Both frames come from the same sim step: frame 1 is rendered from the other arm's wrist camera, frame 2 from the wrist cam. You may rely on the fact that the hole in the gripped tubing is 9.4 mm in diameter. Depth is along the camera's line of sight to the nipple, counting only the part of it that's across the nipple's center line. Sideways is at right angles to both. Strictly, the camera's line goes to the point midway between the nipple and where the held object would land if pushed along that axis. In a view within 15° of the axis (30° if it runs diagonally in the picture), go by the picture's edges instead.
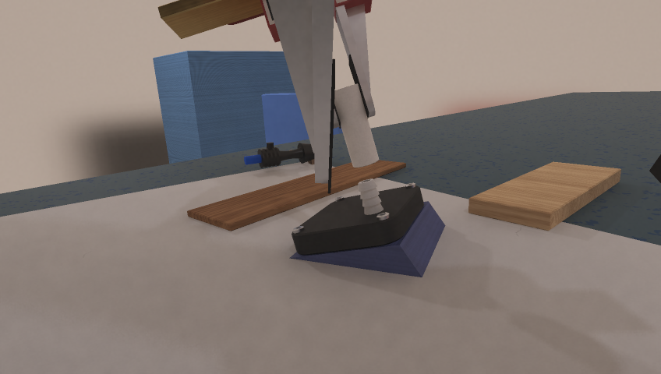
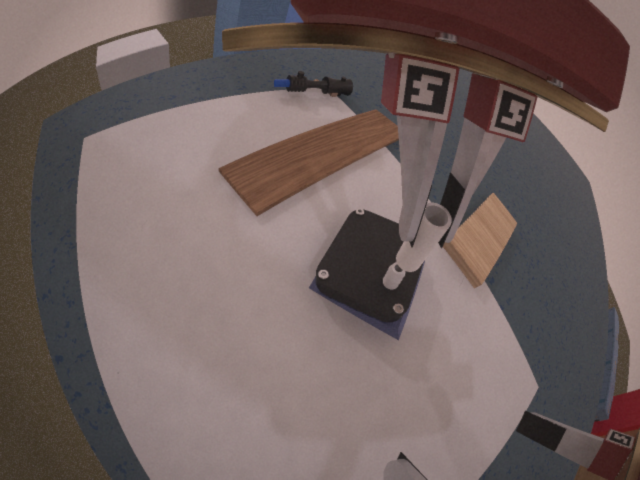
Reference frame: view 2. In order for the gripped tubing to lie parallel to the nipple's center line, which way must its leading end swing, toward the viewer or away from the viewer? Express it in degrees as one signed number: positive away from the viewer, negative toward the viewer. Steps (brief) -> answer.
If it were straight, the gripped tubing would be seen about 38° from end-on
It's seen about 34° from end-on
Its back end leans 38 - 34 = 4° toward the viewer, so its leading end points away from the viewer
Final answer: -4
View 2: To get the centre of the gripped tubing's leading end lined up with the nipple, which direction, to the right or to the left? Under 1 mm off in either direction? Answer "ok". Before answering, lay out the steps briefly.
Leading end at (408, 260), nipple at (398, 268)
Gap along the axis ≈ 7.9 mm
Pushed straight on, it lands at (403, 268)
Its miss has a component of 4.0 px to the right
Scale that way ≈ 2.01 px/mm
Offset = 4.0 / 2.01 = 2.0 mm
Final answer: Left
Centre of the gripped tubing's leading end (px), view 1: (366, 163)
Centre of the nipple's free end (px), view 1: (365, 181)
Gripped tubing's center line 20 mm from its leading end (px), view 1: (353, 120)
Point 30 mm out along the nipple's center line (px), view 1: (348, 116)
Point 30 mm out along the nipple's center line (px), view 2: (420, 230)
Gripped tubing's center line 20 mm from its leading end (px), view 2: (423, 237)
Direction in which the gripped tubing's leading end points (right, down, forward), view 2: [-0.02, 0.52, 0.85]
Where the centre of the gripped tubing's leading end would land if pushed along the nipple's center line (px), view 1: (370, 179)
